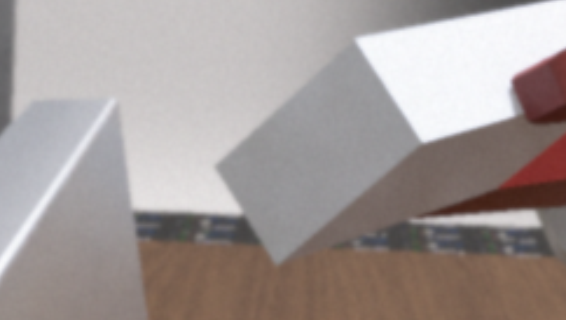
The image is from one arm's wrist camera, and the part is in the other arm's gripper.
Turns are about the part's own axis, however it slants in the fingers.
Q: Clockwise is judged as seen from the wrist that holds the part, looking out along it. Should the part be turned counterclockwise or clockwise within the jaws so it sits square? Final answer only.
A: Counterclockwise
